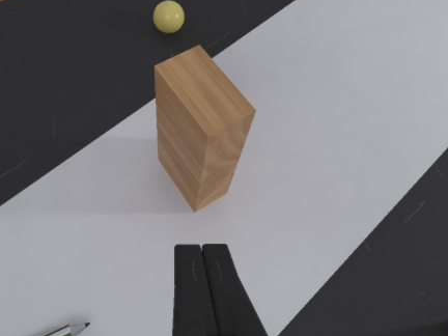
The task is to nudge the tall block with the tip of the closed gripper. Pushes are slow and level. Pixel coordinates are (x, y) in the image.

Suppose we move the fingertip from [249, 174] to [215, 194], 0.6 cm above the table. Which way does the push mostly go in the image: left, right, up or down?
left

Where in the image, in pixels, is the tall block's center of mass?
[196, 140]

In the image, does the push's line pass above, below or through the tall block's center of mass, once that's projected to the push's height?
Below it

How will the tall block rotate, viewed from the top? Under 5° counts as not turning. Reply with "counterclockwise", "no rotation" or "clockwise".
clockwise
